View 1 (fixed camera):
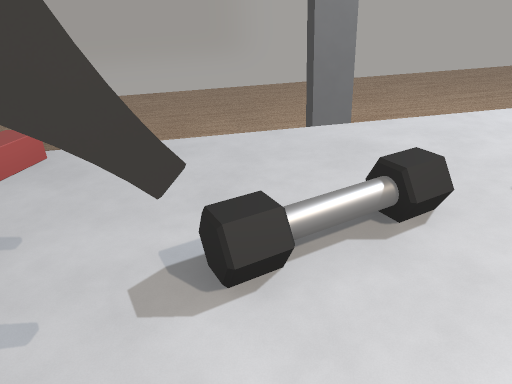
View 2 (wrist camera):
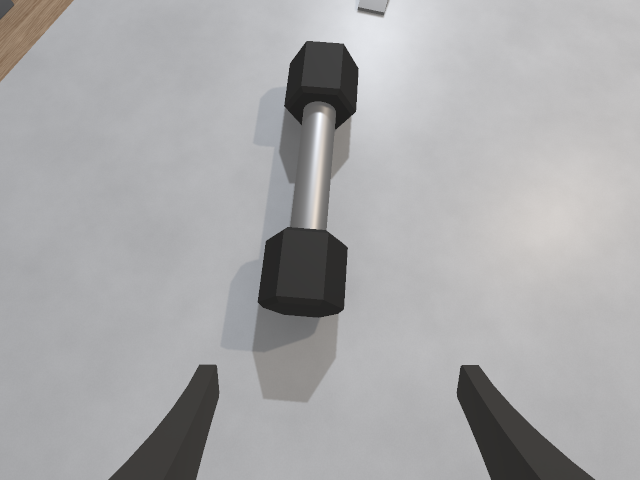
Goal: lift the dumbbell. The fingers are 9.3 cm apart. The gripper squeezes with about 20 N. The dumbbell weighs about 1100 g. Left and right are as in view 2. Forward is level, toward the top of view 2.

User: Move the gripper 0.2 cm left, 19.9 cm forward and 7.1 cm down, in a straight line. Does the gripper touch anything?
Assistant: No.

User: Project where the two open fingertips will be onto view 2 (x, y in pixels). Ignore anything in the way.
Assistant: (260, 88) and (389, 90)

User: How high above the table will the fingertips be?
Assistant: 3.4 cm
